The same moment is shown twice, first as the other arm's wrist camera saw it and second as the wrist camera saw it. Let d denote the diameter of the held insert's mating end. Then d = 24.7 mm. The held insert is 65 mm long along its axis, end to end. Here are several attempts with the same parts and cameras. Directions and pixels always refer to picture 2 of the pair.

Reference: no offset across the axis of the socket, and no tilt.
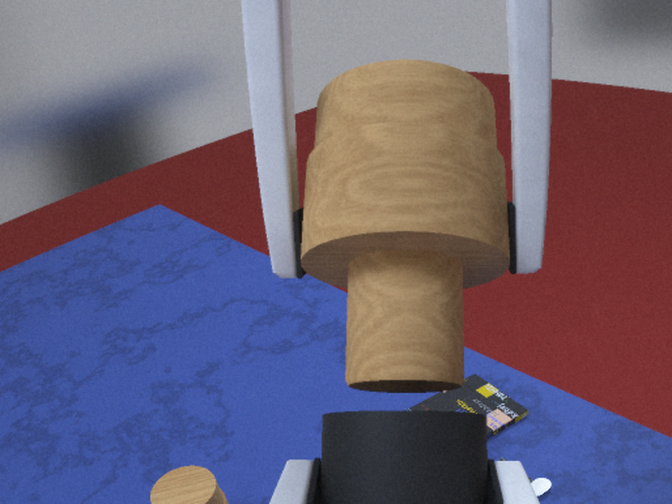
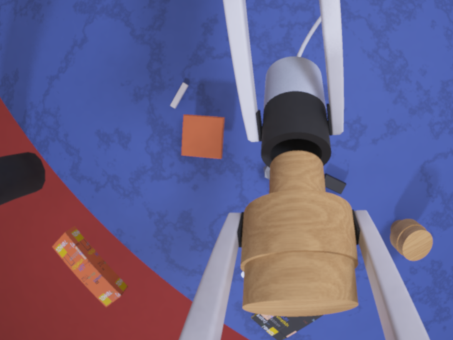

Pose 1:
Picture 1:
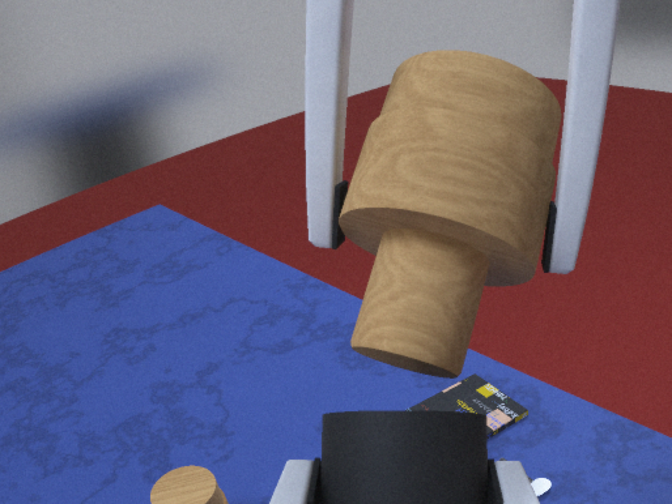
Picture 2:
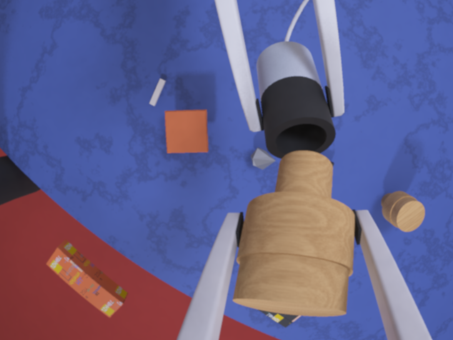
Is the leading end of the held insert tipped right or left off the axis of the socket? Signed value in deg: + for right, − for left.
+15.2
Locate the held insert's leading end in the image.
(306, 165)
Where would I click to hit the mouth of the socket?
(301, 140)

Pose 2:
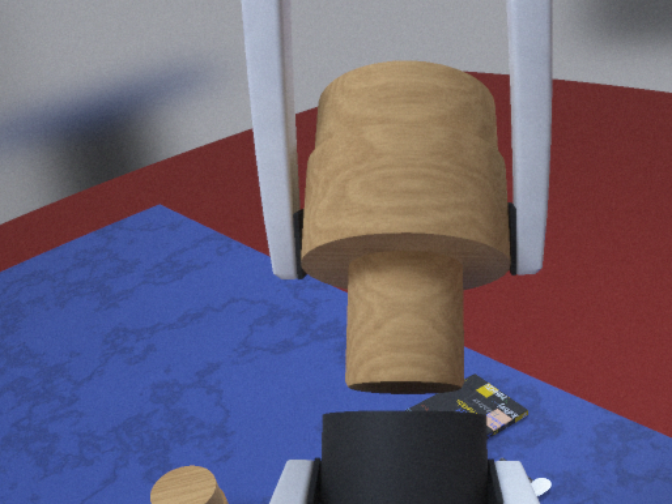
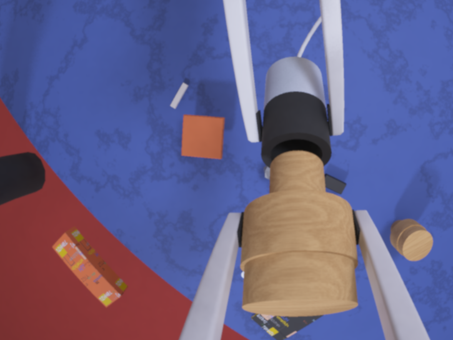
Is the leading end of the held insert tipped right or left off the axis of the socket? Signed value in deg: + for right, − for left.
+0.2
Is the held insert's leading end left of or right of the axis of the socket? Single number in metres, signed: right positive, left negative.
0.0000
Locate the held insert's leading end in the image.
(296, 166)
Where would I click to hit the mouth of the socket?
(296, 155)

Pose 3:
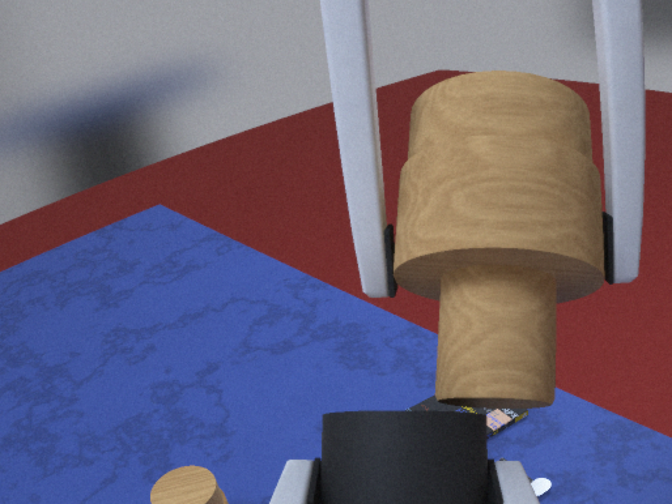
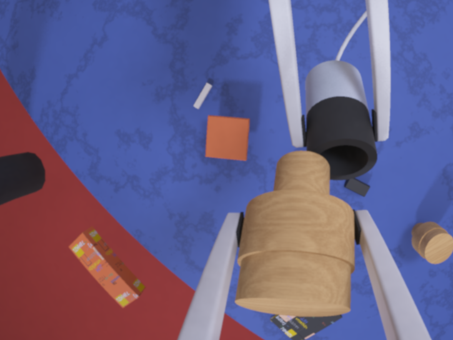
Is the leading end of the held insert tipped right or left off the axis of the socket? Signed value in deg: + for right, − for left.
+3.3
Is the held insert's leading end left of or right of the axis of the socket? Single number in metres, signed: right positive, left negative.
-0.0184
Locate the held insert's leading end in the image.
(303, 166)
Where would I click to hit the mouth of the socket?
(342, 161)

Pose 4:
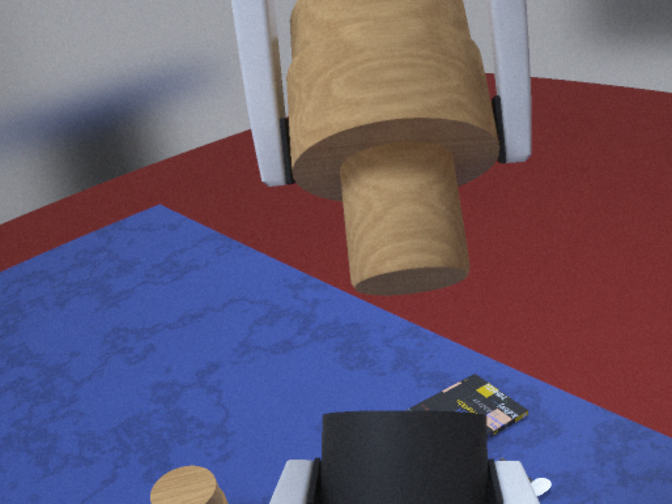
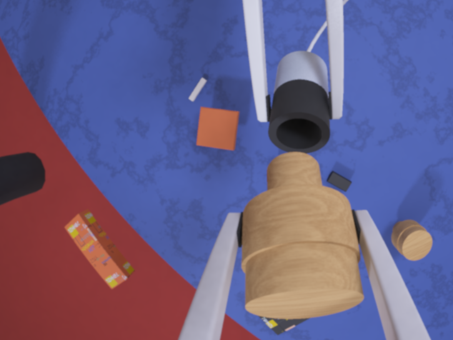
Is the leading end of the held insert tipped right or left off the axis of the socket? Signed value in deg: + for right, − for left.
-6.7
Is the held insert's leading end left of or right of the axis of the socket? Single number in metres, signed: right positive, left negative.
-0.0020
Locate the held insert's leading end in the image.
(293, 168)
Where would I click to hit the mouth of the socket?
(299, 134)

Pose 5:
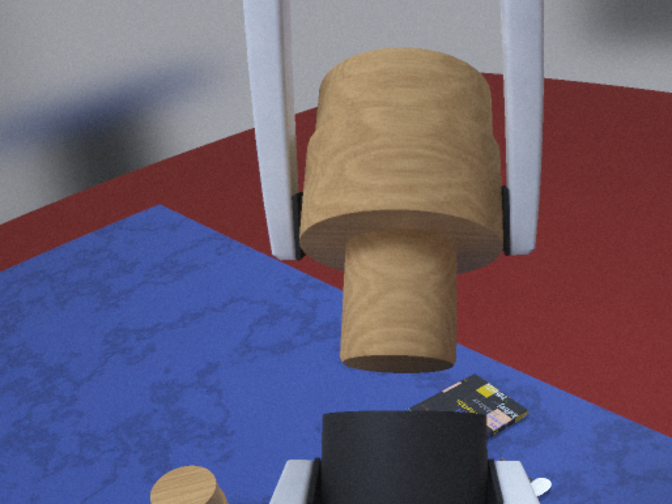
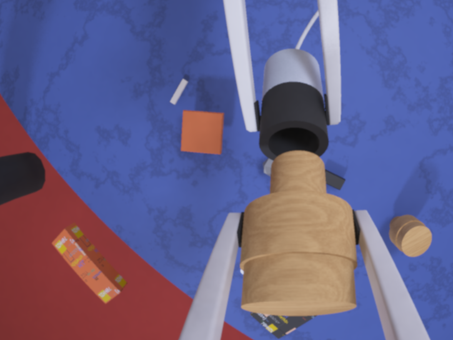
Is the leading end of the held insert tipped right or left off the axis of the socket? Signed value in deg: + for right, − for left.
+1.1
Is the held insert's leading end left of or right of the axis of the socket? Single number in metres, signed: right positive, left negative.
+0.0016
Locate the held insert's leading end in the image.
(297, 165)
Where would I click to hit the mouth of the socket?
(293, 144)
